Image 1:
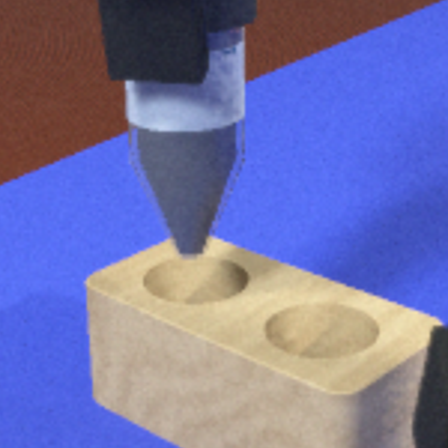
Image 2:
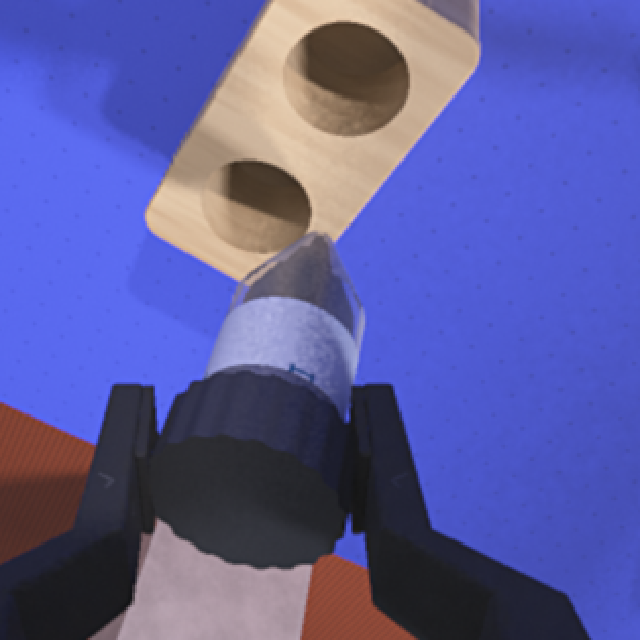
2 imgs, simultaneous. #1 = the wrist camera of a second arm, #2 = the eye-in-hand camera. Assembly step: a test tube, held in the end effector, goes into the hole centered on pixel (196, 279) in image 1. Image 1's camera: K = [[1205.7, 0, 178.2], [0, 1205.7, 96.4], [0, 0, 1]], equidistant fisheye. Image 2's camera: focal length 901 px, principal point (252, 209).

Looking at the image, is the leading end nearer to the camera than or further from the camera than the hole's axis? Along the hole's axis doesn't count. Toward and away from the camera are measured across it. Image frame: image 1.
Nearer
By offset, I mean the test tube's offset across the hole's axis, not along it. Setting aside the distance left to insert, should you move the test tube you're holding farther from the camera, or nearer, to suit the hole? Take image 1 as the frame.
Farther
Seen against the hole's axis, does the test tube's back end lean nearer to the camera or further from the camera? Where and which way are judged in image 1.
Further
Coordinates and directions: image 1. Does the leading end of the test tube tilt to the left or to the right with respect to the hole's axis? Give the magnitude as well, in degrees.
Right, 1°
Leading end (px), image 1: (191, 254)
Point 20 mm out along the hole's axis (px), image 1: (194, 207)
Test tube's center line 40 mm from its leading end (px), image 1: (185, 90)
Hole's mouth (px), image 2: (255, 208)
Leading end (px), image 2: (318, 242)
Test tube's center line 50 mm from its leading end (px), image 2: (269, 411)
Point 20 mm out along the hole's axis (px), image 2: (237, 258)
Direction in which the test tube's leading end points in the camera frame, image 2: [0.23, -0.57, 0.79]
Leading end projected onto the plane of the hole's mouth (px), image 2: (327, 203)
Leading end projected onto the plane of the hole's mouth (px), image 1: (192, 312)
